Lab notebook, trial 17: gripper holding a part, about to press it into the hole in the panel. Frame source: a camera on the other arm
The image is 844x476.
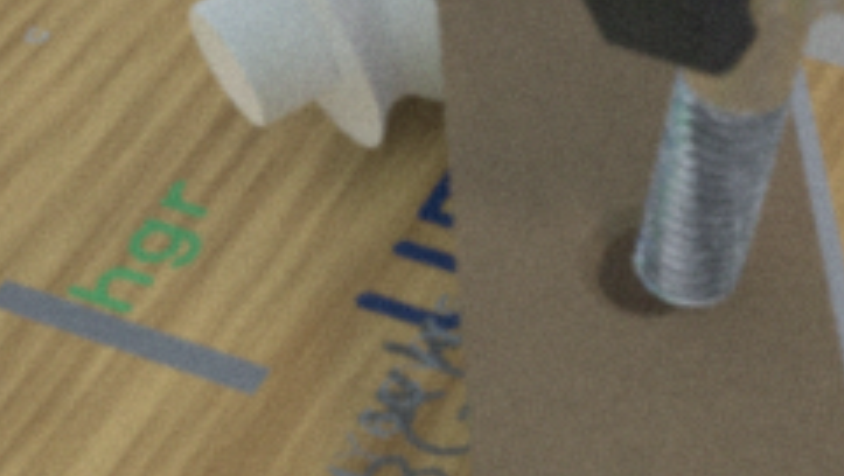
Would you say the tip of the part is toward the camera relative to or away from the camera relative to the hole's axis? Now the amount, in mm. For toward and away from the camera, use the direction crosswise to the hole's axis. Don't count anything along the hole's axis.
toward, 3.6 mm

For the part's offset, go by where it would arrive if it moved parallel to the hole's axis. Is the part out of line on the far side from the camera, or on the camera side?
On the camera side, 3.6 mm.

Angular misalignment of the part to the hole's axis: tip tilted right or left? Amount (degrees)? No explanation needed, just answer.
left, 16 deg

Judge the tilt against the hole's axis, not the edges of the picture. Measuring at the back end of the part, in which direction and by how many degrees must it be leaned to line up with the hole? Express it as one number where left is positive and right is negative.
+16°
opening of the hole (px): (654, 258)
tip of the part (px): (687, 267)
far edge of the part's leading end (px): (680, 228)
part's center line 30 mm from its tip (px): (736, 76)
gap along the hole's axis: 1.7 mm
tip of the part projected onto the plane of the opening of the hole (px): (689, 277)
